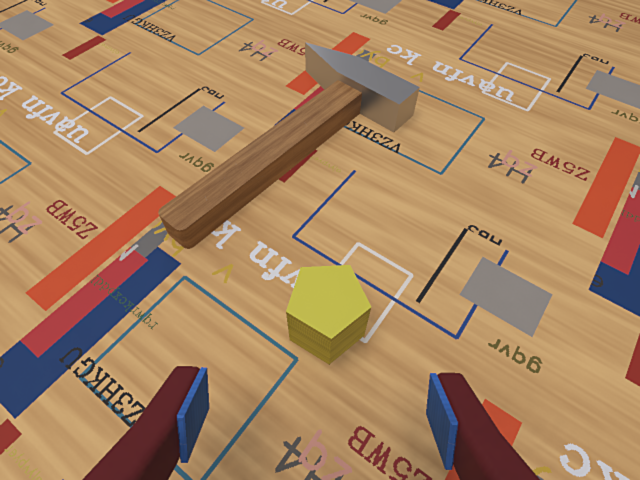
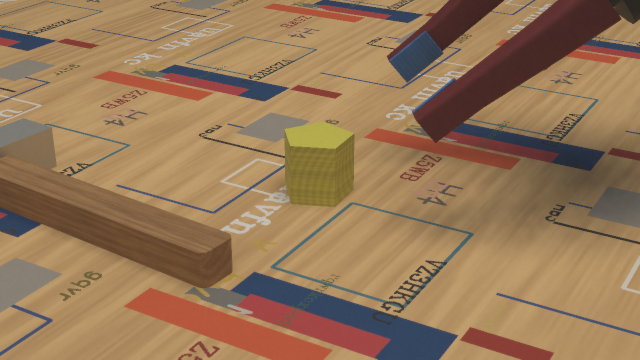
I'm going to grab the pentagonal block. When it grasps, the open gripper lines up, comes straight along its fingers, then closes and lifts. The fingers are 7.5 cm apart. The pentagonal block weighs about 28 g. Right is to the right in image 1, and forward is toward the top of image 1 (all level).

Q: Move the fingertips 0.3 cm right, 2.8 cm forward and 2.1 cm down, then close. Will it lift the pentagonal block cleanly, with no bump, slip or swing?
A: No

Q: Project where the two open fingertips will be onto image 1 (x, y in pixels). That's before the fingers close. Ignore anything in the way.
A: [236, 335] and [414, 339]
